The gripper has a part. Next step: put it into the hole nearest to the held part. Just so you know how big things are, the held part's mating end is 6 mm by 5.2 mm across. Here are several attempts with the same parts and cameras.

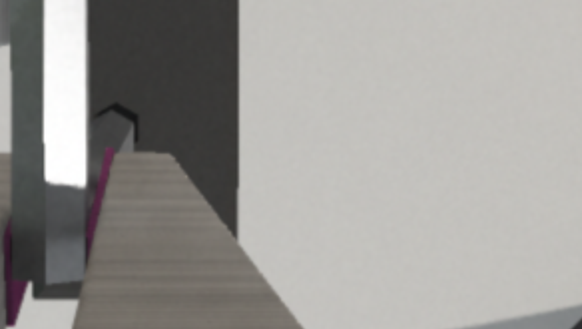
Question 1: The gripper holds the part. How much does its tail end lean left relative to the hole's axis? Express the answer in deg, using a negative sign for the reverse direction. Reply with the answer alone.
0
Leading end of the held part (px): [111, 135]
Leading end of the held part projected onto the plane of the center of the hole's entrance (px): [116, 128]
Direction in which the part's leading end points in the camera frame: [0.00, -0.07, 1.00]

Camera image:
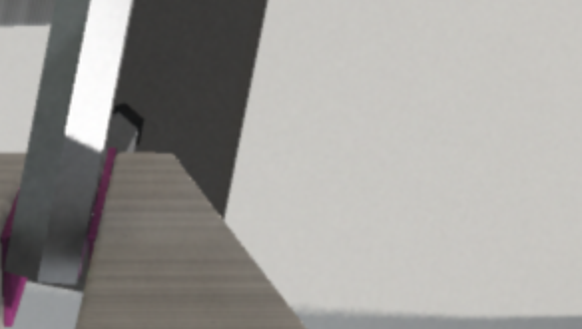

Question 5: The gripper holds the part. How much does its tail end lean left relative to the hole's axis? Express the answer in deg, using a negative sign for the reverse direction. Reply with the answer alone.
0
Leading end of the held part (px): [113, 137]
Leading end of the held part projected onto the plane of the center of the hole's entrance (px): [120, 127]
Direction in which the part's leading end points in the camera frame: [0.00, -0.06, 1.00]

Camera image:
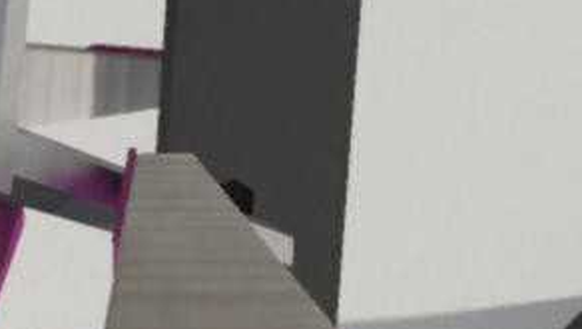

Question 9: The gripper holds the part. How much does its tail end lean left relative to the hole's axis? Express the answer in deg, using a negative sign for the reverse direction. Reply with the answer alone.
23
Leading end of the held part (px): [271, 251]
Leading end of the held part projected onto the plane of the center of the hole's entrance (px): [264, 214]
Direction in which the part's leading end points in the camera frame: [0.39, 0.23, 0.89]

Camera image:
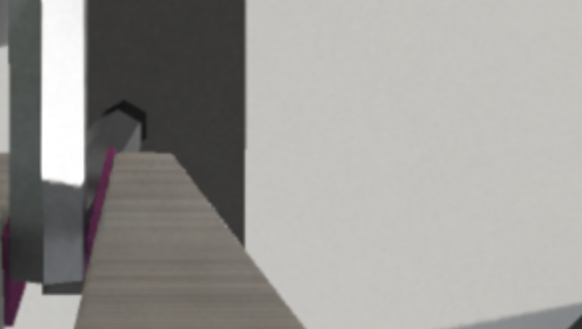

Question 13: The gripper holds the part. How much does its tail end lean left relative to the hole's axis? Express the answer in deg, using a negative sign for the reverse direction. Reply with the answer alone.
0
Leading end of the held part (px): [117, 135]
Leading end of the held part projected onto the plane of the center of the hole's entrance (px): [124, 125]
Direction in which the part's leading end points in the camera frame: [0.01, -0.07, 1.00]

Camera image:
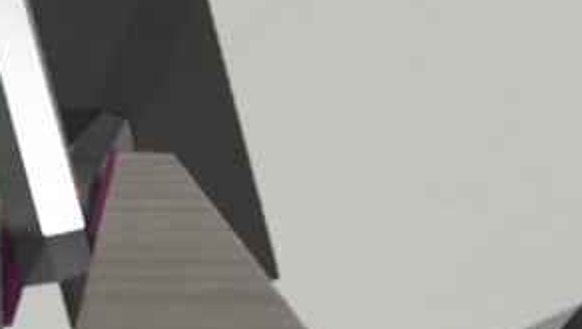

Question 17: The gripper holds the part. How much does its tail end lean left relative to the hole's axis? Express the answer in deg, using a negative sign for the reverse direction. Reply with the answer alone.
0
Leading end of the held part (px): [109, 136]
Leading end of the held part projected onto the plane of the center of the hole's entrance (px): [109, 135]
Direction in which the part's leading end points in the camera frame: [-0.01, -0.07, 1.00]

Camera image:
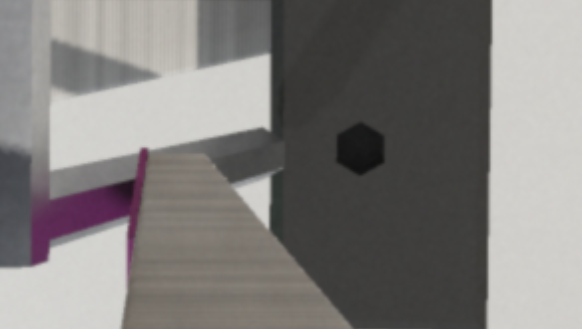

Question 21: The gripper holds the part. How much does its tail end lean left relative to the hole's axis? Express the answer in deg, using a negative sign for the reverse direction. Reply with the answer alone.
15
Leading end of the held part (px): [263, 153]
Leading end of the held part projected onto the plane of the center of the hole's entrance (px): [264, 151]
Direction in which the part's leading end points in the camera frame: [0.33, -0.03, 0.94]

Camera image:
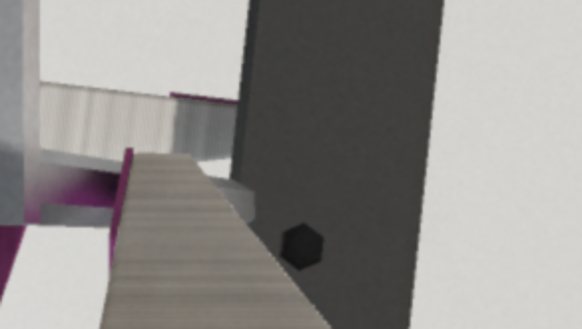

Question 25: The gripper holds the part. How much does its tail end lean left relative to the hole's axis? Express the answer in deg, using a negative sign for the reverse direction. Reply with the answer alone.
10
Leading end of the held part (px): [233, 205]
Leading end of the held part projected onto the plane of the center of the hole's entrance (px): [249, 198]
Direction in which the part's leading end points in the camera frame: [0.28, 0.12, 0.95]

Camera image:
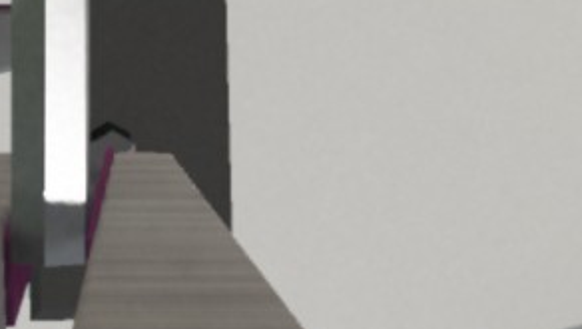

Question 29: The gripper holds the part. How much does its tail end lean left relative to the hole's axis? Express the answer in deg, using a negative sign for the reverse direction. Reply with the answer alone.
0
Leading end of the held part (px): [112, 156]
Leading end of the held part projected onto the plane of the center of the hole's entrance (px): [118, 150]
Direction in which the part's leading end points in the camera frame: [0.00, -0.01, 1.00]
